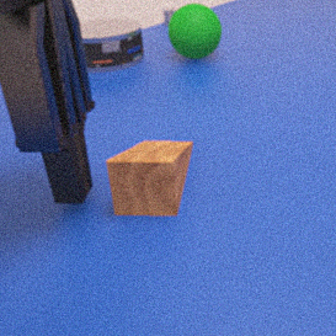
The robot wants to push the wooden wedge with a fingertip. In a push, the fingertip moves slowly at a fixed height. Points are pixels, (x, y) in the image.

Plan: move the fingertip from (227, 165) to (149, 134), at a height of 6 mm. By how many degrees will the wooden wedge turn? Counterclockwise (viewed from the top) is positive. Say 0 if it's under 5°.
34
